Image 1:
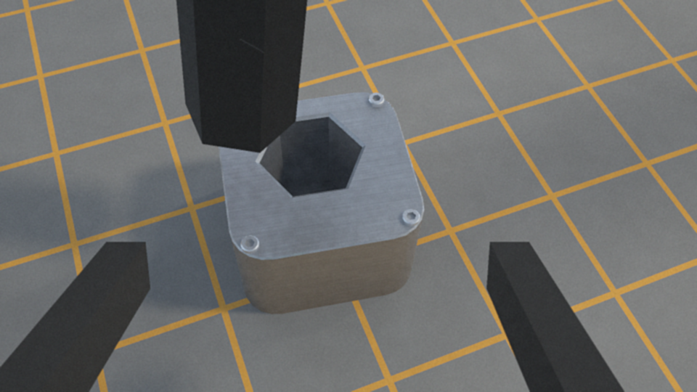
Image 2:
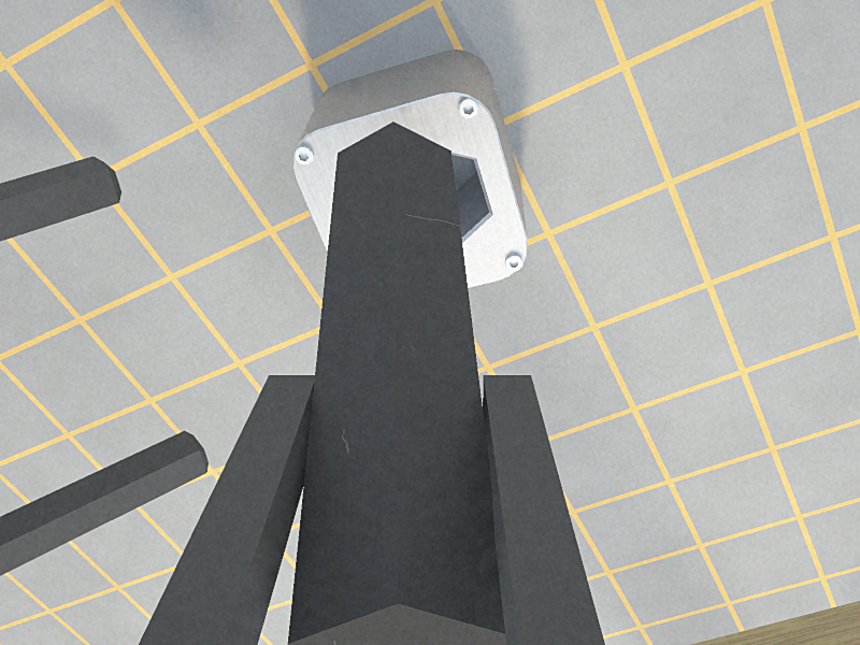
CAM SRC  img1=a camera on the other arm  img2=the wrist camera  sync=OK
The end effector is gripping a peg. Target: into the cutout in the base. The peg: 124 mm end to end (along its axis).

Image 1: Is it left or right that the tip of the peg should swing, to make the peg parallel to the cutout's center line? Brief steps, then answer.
Tip at [240, 112]
30 mm back along its center line: [241, 27]
If it were straight, that would be at [226, 33]
The difference has a component of 14.3 px right
At about 4.15 px/mm, that's 14.3 / 4.15 = 3.4 mm
Its tail end leans asin(3.4 / 30) = 7° that way, so its tip points left
So: right
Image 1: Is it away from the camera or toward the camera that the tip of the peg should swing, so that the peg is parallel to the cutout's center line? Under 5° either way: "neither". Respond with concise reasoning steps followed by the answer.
If it were straight, the peg would be seen about 40° from end-on
It's seen about 43° from end-on
Its tail end leans 43 - 40 = 3° away from the camera, so its tip points toward the camera
So: neither
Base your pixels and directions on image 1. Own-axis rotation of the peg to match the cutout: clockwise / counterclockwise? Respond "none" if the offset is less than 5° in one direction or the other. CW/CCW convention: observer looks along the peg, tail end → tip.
counterclockwise
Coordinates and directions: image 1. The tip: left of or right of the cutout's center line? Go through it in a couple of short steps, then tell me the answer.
Tip at [240, 112], cutout at [311, 153]
Gap along the axis ≈ 26.9 mm
Pushed straight in, it lands at [250, 167]
Its miss has a component of 62.0 px left
Scale that way ≈ 3.2 px/mm
Offset = 62.0 / 3.2 = 19.4 mm
So: left
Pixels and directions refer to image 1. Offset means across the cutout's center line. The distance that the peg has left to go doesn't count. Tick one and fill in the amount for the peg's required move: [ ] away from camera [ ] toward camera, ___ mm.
Away from camera, 3.3 mm
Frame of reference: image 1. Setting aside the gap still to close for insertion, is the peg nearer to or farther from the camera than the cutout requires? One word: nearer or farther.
nearer
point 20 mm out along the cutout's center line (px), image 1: [309, 112]
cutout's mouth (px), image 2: [432, 201]
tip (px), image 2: [395, 180]
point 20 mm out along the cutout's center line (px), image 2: [429, 234]
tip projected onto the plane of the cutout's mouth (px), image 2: [403, 139]
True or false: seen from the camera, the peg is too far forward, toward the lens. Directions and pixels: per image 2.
True
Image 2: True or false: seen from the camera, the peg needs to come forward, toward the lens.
False
